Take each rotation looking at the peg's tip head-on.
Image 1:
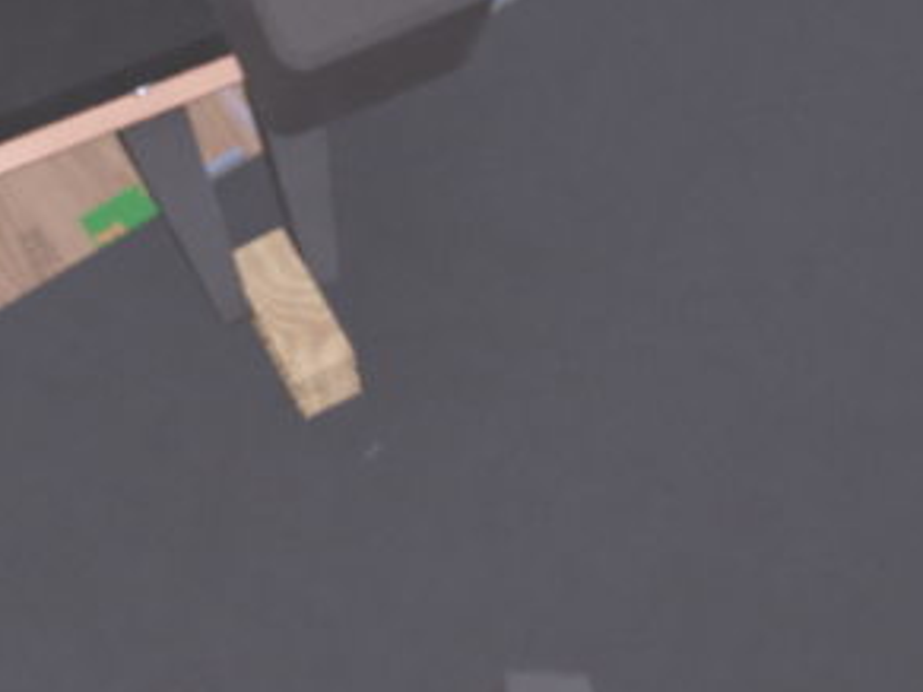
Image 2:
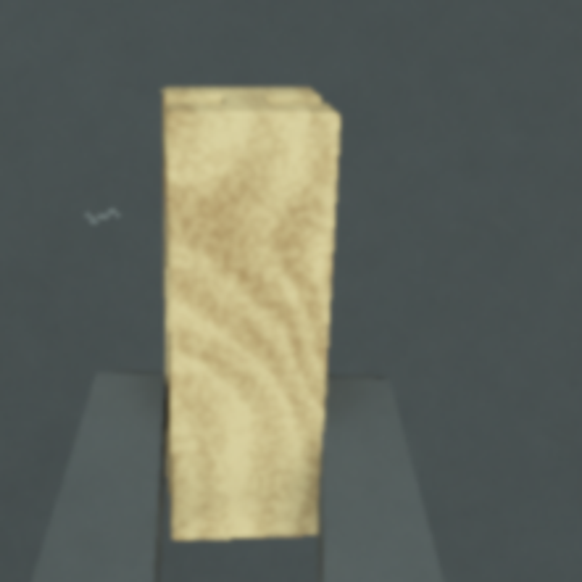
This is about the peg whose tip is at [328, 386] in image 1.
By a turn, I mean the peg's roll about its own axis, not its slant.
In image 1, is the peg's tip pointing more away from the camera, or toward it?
toward
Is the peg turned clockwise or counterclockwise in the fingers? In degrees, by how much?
6.1° counterclockwise
